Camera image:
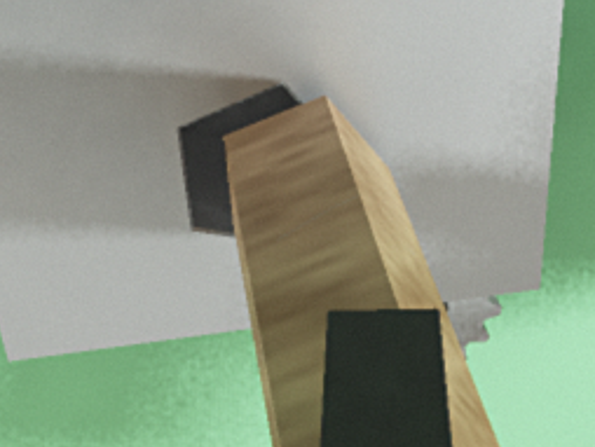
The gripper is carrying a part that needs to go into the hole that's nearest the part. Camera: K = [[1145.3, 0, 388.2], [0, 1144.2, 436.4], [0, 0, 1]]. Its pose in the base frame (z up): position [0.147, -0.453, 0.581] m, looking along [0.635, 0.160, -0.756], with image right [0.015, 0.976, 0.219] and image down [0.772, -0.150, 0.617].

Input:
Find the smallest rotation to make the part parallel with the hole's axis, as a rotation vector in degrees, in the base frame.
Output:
[-2, -2, 0]
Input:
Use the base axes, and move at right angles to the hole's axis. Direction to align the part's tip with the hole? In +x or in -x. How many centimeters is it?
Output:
0.00 cm
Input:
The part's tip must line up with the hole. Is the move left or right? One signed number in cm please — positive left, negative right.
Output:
0.60
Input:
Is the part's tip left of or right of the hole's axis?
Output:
right
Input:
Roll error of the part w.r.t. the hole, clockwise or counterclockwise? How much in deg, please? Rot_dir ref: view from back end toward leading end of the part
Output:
0°
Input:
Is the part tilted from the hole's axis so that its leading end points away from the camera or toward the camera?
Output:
toward
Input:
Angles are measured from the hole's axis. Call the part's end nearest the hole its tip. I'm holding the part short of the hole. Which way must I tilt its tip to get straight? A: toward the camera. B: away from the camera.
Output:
B
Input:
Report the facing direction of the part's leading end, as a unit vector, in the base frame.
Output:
[-0.04, 0.03, -1.00]
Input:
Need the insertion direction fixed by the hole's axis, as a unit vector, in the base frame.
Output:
[0.00, 0.00, -1.00]
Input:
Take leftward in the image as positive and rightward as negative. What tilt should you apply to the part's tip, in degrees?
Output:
2°
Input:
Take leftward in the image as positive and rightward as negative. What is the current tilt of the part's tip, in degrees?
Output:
-2°
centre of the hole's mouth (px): (261, 172)
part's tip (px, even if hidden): (300, 175)
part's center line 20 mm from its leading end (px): (318, 239)
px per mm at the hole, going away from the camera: 5.6
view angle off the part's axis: 29°
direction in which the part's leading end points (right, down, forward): [-0.19, -0.65, 0.74]
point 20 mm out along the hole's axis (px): (279, 230)
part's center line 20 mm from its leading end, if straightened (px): (322, 234)
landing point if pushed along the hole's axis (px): (298, 168)
